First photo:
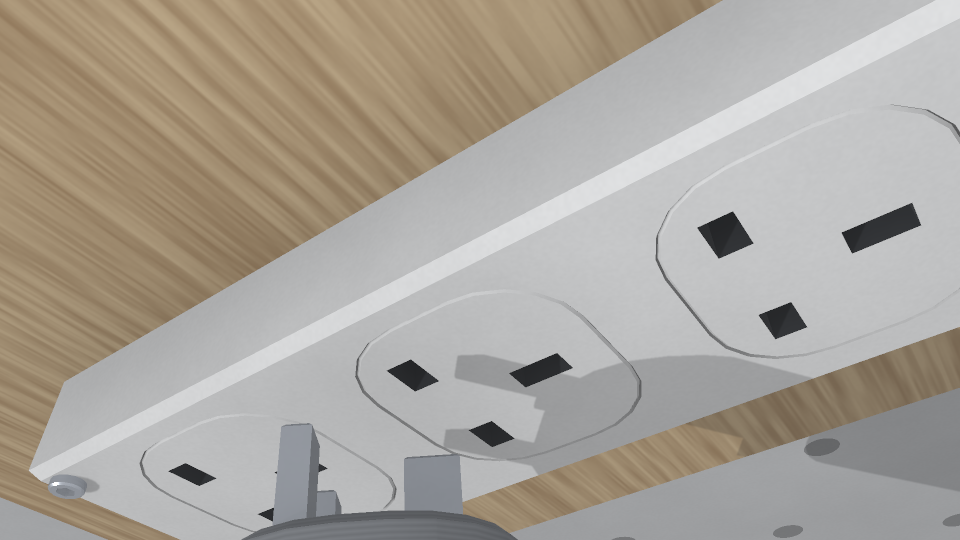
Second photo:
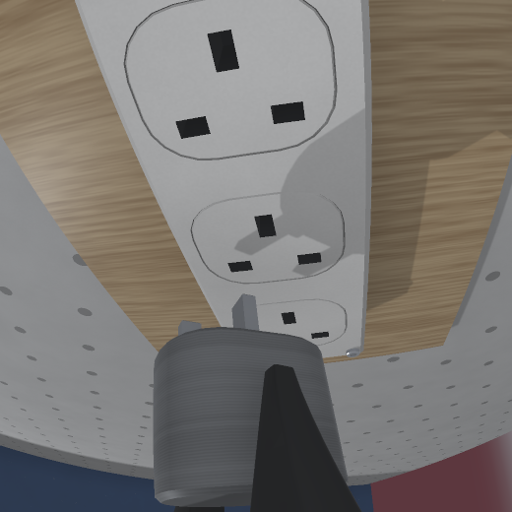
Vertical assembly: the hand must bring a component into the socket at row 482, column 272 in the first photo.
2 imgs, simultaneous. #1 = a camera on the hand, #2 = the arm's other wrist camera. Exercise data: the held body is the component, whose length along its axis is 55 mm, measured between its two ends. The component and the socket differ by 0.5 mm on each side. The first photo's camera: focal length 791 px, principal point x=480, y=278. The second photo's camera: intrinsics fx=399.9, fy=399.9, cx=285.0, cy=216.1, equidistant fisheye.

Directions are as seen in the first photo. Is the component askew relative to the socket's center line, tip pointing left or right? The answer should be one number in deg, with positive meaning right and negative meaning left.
-4
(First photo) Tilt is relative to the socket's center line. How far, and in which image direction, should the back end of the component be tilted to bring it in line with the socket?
4° to the left
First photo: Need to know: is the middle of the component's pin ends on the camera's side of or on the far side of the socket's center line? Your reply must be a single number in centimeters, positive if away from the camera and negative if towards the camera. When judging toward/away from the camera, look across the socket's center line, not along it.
-3.82
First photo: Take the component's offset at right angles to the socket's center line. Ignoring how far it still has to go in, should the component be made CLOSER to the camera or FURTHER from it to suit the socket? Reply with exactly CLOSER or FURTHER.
FURTHER
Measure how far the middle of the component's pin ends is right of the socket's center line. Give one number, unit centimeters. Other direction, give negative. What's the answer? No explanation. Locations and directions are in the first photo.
1.70
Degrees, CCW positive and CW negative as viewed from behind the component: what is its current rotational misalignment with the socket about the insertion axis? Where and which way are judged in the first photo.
-35°
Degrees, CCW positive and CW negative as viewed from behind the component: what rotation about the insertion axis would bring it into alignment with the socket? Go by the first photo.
35°
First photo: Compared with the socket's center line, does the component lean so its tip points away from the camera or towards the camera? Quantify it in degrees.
Towards, 4°
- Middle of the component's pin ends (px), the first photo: x=380, y=463
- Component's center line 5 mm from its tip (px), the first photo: x=380, y=496
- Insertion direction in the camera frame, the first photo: [-0.02, -0.74, 0.67]
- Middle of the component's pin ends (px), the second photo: x=233, y=314
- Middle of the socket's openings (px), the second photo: x=291, y=327
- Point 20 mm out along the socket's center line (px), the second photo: x=293, y=373
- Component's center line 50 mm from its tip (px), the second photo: x=250, y=481
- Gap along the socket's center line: 1.54 cm
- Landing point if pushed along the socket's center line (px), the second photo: x=235, y=273
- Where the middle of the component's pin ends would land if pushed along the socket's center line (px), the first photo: x=386, y=376
